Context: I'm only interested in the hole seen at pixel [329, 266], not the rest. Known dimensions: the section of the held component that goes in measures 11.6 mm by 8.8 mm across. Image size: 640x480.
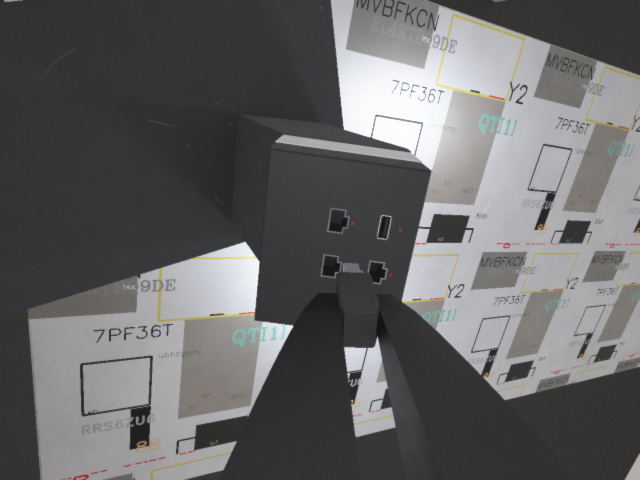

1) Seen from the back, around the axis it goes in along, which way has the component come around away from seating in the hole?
Counterclockwise
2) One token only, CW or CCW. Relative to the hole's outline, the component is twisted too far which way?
CCW
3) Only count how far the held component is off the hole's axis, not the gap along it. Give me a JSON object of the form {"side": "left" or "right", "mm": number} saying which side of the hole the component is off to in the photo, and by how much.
{"side": "right", "mm": 10.0}
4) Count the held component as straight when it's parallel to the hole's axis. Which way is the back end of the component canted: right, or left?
It's canted right.
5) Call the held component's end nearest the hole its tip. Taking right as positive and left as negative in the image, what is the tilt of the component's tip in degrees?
-2°
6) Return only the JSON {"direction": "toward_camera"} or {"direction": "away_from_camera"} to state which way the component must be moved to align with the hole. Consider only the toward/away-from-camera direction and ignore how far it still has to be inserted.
{"direction": "away_from_camera"}
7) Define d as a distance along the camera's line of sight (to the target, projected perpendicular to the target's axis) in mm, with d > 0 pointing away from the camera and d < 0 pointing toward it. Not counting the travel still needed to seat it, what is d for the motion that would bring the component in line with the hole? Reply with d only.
14.3
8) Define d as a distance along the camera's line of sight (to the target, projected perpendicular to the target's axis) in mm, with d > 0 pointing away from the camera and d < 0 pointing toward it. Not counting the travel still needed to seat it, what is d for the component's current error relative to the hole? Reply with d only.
-14.3
